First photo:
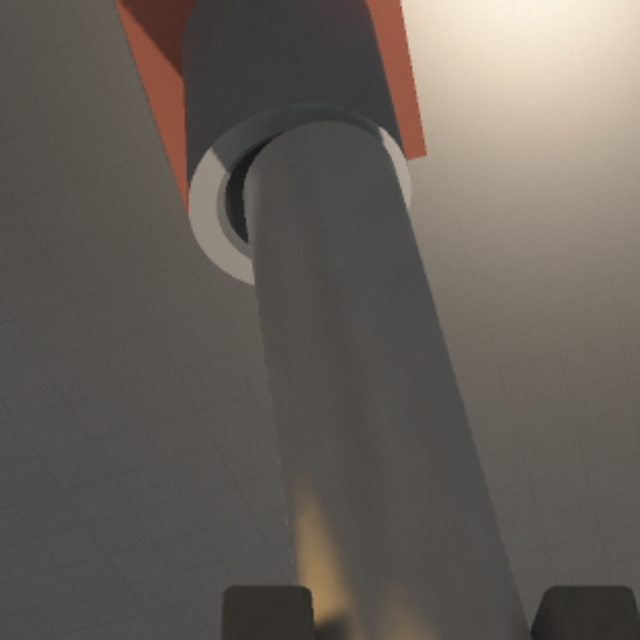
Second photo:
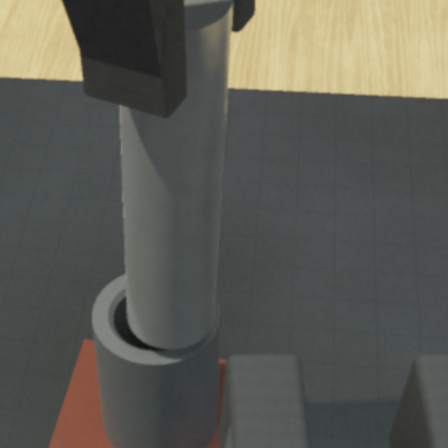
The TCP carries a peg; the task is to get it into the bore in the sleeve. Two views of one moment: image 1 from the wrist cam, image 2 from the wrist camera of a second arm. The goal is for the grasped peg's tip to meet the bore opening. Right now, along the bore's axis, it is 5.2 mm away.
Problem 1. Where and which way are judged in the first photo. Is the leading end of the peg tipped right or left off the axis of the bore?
Left
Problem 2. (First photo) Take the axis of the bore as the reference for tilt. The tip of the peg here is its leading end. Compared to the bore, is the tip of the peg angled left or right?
Left.
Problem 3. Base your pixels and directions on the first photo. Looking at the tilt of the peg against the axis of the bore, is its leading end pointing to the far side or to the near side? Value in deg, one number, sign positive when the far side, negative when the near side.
2
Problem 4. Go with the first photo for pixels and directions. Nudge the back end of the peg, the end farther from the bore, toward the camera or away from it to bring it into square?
Away from it
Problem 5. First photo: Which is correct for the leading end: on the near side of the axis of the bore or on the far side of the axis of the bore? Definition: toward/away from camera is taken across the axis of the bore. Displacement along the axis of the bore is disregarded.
Near side
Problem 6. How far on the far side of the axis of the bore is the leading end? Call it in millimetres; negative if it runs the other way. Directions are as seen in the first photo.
-5.2
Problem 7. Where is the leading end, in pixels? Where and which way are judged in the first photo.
(319, 190)
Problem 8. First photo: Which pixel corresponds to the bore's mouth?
(299, 202)
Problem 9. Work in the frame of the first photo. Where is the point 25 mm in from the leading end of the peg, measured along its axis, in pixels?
(340, 290)
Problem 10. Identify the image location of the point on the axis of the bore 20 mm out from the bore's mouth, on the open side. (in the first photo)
(310, 282)
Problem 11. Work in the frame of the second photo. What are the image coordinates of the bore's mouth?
(156, 314)
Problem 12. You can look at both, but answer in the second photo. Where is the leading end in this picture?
(170, 314)
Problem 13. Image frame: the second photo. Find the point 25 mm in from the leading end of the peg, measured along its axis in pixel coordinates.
(171, 250)
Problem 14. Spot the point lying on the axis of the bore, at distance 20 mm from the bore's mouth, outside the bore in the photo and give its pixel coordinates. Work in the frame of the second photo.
(153, 263)
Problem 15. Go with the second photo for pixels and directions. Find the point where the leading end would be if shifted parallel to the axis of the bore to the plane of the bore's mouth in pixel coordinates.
(171, 327)
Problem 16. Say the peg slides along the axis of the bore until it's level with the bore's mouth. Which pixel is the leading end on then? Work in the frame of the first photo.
(316, 171)
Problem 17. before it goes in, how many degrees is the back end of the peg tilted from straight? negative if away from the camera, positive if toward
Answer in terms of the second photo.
+2°
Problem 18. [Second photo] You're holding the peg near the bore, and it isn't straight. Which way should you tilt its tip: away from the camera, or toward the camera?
toward
